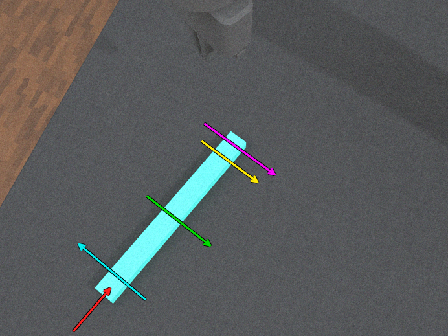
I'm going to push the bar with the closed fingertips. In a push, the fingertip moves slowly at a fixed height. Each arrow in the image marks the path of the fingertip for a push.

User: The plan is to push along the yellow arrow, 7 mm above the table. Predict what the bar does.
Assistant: It slides, and turns clockwise by about 25° (seen from above).
